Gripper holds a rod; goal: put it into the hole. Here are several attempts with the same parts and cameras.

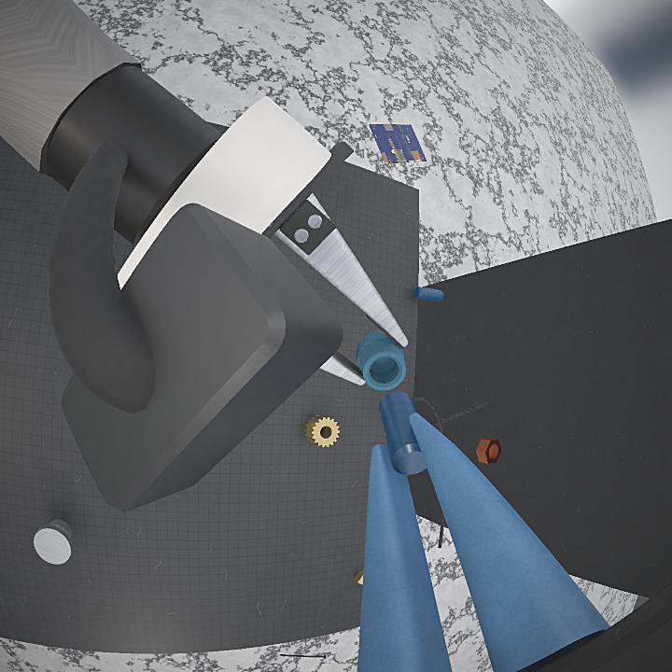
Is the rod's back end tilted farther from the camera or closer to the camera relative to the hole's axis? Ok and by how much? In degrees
0°
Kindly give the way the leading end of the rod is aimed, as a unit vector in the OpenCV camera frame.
[-0.03, -0.37, 0.93]
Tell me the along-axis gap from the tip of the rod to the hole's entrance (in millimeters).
29.4

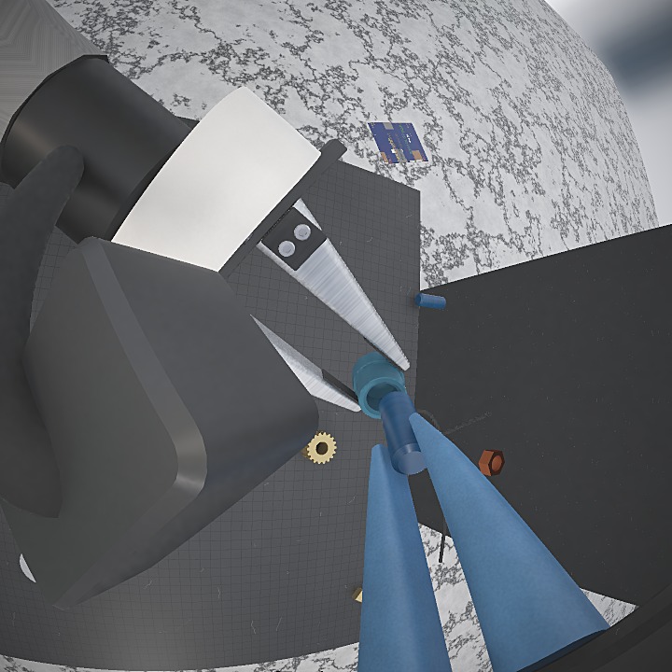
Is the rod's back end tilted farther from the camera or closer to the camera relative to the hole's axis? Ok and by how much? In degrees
0°
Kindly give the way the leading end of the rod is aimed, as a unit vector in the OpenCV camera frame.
[-0.03, -0.37, 0.93]
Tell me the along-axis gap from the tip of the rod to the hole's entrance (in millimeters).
7.0

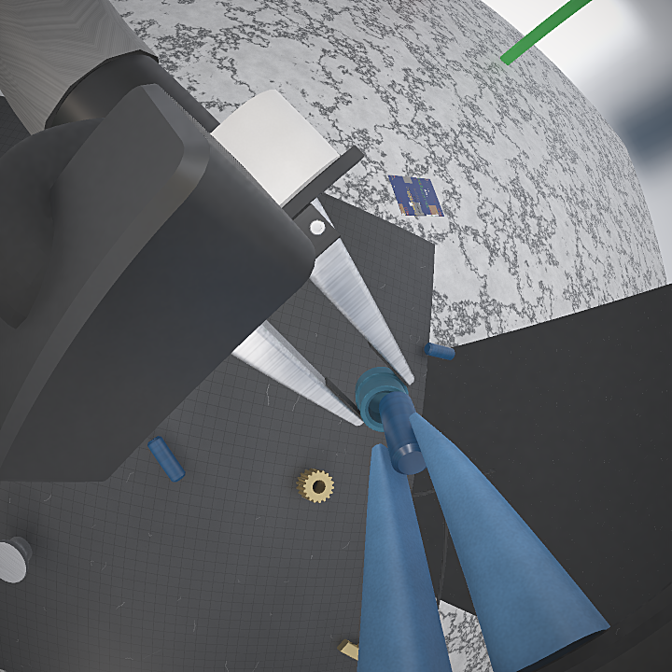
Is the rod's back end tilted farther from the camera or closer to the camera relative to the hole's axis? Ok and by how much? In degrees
11° farther
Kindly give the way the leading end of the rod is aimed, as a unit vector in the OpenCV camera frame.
[-0.03, -0.37, 0.93]
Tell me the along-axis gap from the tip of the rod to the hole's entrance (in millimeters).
1.1

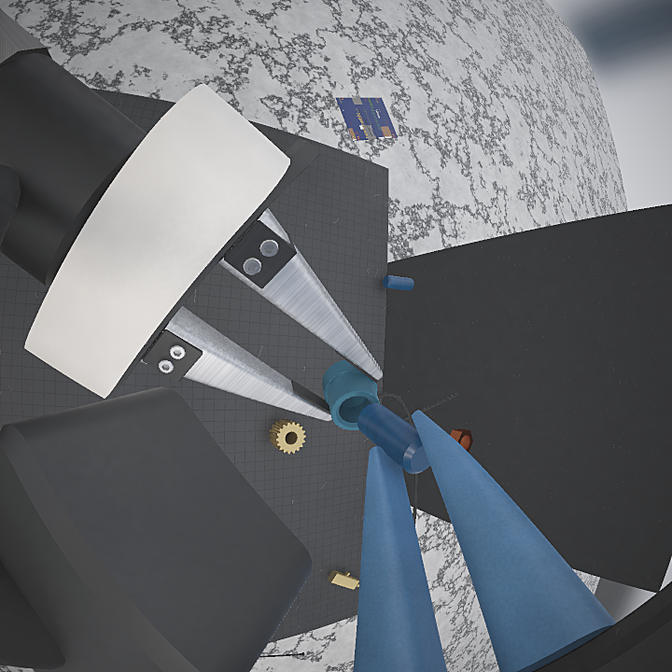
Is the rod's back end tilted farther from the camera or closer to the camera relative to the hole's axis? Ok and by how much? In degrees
10° closer
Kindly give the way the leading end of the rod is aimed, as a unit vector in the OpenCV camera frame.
[-0.39, -0.19, 0.90]
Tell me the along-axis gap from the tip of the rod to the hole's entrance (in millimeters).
4.2

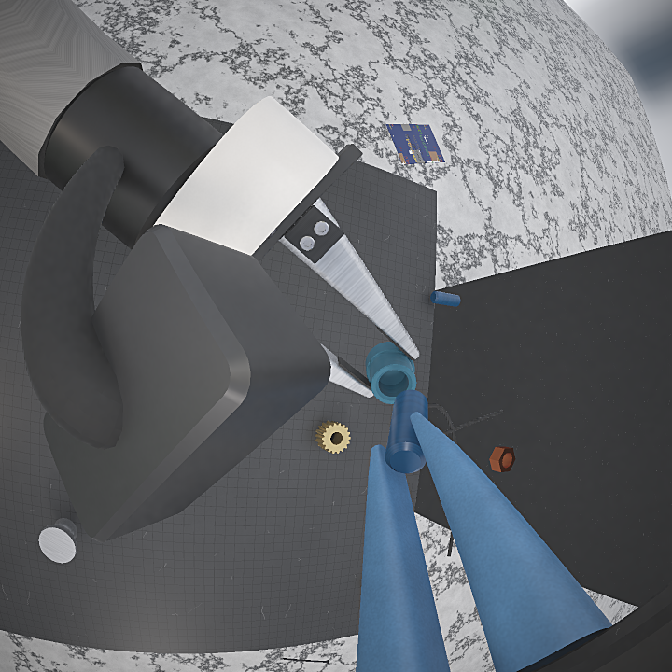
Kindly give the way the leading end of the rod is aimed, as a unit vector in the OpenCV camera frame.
[0.22, -0.38, 0.90]
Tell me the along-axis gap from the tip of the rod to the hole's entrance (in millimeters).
20.1

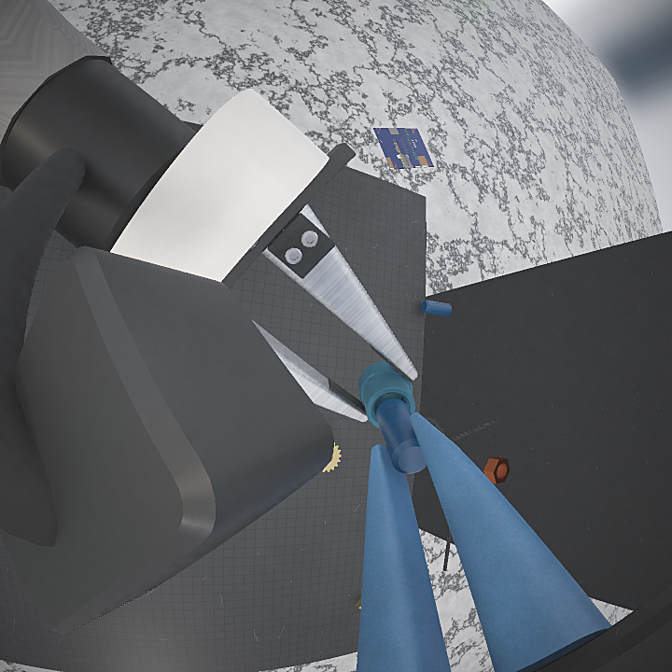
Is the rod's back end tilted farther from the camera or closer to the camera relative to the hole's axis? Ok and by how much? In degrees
6° closer
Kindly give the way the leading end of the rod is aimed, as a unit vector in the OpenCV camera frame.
[-0.06, -0.23, 0.97]
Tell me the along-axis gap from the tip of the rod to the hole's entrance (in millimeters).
1.9

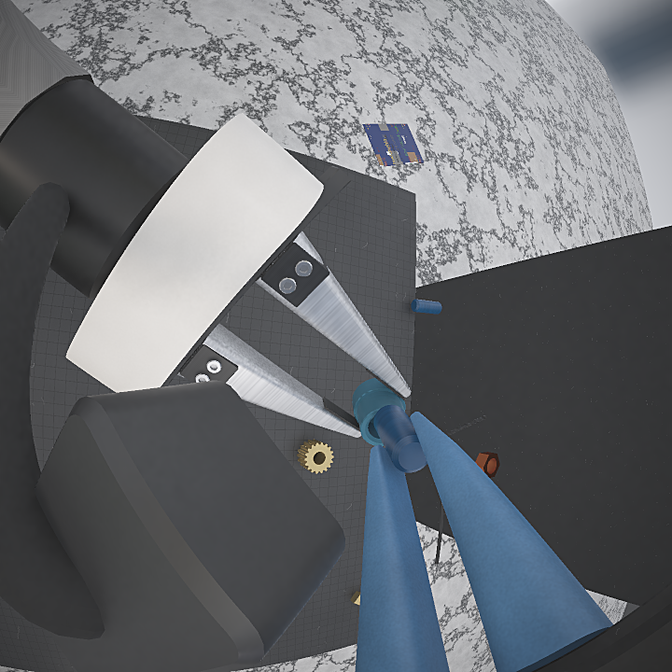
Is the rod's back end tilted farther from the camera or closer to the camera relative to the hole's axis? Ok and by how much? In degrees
15° closer
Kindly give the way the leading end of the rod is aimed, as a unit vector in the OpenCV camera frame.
[-0.08, -0.12, 0.99]
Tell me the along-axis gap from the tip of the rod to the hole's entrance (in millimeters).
1.6

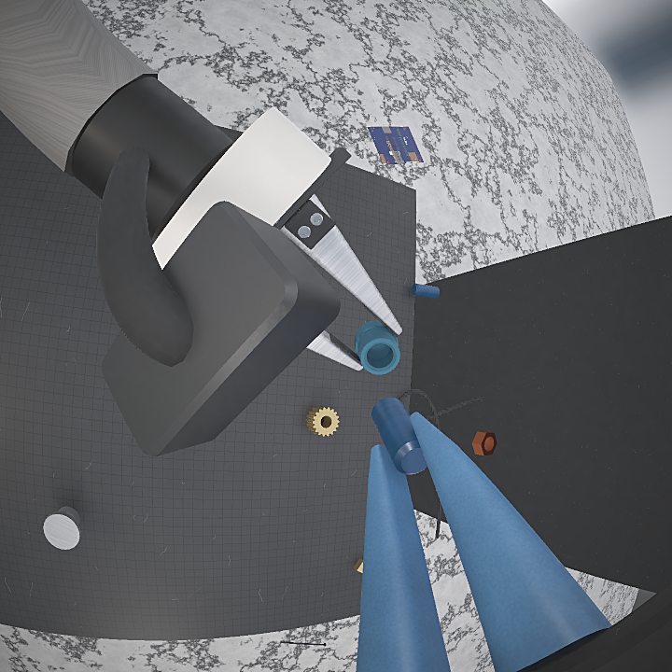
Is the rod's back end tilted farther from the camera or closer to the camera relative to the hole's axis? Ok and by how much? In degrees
4° closer
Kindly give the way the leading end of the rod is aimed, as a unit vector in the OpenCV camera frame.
[-0.14, -0.27, 0.95]
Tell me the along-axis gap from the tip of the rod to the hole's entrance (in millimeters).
47.3
